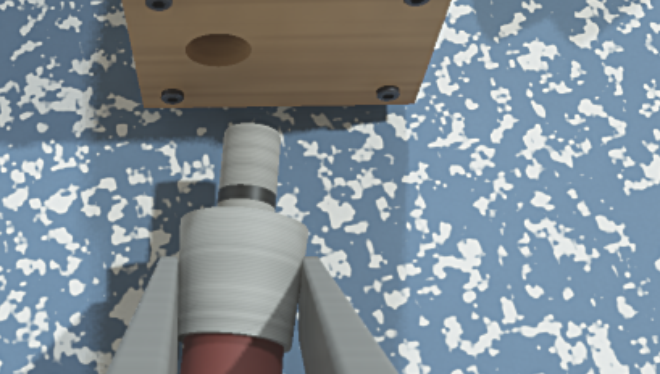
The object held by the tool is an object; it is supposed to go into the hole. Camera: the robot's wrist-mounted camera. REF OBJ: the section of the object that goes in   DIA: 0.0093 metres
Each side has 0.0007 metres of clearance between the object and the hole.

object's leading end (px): [252, 134]
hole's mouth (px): [218, 50]
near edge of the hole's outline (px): [217, 33]
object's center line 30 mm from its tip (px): [236, 314]
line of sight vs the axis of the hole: 60 degrees
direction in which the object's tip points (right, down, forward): [0.10, -0.93, 0.36]
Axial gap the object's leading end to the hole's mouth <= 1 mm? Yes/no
no
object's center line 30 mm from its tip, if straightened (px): [256, 313]
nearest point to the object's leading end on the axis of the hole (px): [218, 111]
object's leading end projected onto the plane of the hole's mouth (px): [251, 75]
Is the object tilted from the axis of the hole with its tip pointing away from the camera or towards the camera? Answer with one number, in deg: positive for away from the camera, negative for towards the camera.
-2
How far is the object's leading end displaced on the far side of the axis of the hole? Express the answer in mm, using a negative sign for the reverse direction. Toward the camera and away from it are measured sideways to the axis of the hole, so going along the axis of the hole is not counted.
+8.7
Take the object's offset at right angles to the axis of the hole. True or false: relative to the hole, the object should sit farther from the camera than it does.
False
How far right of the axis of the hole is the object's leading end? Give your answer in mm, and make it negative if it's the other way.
+5.4
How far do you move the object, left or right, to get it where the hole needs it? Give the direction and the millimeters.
5.4 mm left
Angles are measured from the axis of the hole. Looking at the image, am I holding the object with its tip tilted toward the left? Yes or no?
No
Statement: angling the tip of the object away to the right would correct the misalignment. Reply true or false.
false
